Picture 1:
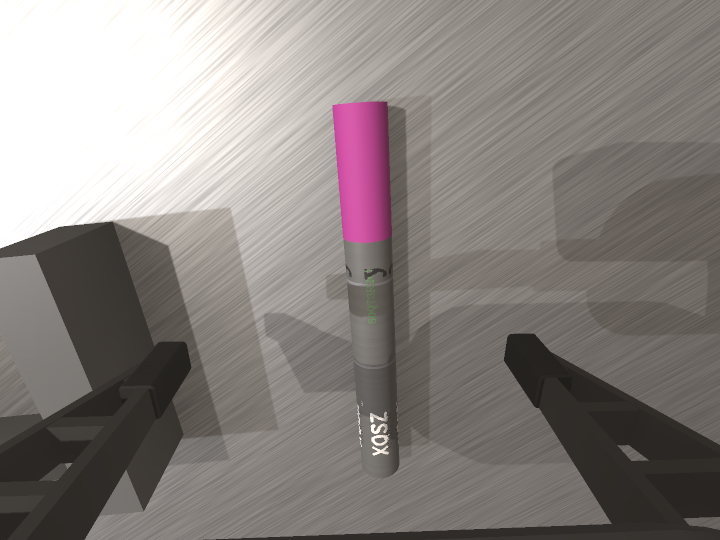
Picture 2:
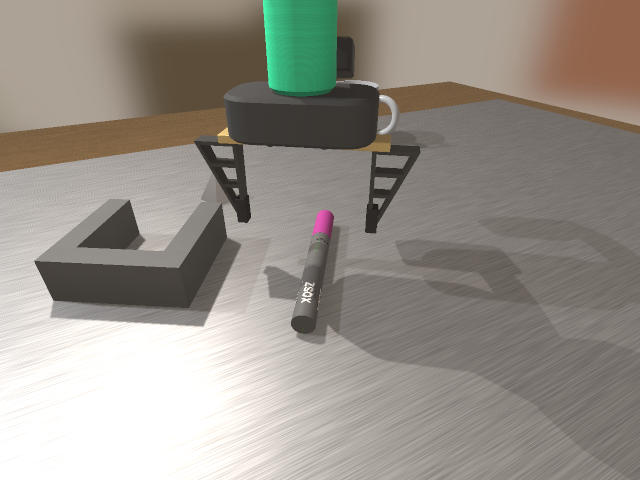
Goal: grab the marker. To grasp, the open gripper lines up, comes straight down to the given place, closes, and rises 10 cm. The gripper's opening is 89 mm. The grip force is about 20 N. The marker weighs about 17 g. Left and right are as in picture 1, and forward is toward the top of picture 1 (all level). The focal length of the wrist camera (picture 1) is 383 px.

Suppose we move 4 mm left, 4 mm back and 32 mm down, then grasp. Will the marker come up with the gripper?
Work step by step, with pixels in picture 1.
Open fingertips: (213, 314) and (459, 309)
Their height above the table: 6 mm
Way in: clear.
The fingers overlap it by 10 mm from their tips.
Width at the pads: 15 mm
Once gripped, the pads press on it head-on.
Weight: about 17 g
Center of mass: (372, 315), 0 mm horizontally from the middle of where it's gripped
The pads can hold that.
Answer: Yes.
